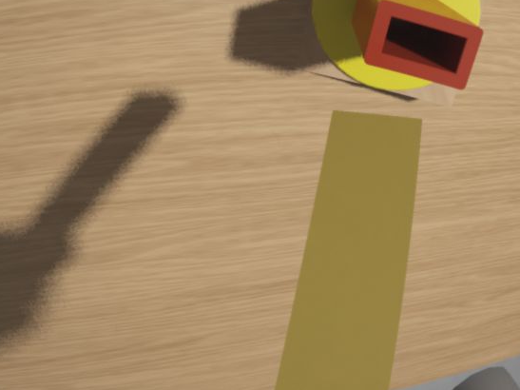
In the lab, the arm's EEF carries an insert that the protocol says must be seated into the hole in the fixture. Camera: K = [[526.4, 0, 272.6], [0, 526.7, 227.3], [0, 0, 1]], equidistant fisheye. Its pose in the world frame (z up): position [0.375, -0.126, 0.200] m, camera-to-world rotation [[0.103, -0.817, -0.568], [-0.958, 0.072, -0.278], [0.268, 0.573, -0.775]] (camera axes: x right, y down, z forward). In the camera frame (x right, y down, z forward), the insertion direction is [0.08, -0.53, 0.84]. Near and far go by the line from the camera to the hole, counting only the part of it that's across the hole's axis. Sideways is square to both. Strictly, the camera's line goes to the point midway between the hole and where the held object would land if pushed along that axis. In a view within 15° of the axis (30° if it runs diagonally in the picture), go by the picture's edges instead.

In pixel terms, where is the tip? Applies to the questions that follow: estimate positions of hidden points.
[377, 125]
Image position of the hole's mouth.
[424, 45]
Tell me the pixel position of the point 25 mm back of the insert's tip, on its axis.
[362, 223]
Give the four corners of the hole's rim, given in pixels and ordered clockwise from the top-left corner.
[391, 16], [466, 38], [455, 73], [381, 53]
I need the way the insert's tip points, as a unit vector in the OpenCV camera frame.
[0.21, -0.90, 0.38]
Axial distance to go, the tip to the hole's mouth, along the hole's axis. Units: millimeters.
35.8 mm
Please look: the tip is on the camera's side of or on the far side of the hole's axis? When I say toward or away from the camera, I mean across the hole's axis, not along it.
Far side
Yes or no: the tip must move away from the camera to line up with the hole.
No
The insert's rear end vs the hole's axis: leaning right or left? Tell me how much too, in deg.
24.5° left
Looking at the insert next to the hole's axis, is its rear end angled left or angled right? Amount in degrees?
24.5° left
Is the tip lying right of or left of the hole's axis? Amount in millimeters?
20.2 mm left
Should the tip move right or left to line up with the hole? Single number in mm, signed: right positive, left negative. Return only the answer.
20.2
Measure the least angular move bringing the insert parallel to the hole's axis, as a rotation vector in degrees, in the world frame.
[5, 32, -12]
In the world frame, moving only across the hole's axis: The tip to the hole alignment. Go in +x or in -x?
+x
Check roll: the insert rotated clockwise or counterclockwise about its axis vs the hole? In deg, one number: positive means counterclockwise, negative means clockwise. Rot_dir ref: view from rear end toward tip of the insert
16.0
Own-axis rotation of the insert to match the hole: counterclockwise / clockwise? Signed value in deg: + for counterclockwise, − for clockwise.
-16.0
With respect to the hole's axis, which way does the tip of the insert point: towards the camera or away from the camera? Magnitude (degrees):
25.7° towards
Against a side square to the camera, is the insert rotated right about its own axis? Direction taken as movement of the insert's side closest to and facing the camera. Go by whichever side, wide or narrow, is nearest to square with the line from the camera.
No
